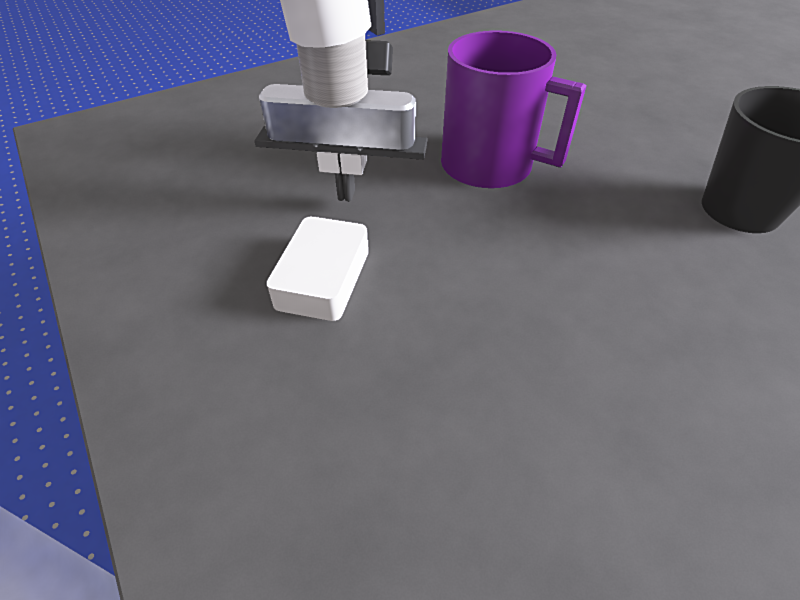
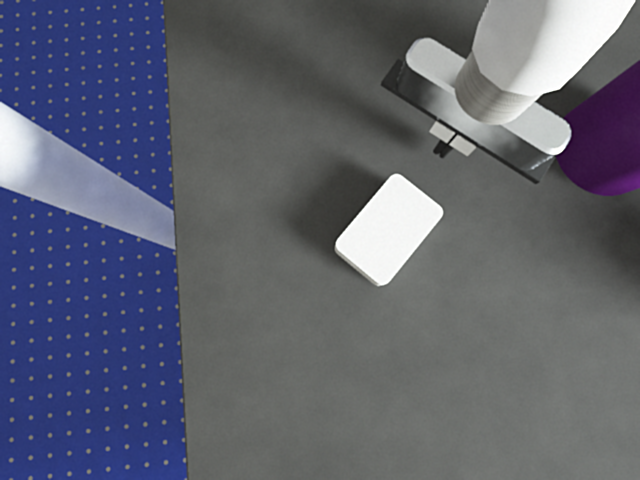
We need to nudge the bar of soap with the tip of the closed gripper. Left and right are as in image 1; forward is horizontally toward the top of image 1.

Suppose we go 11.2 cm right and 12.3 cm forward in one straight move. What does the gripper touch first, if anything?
The mug
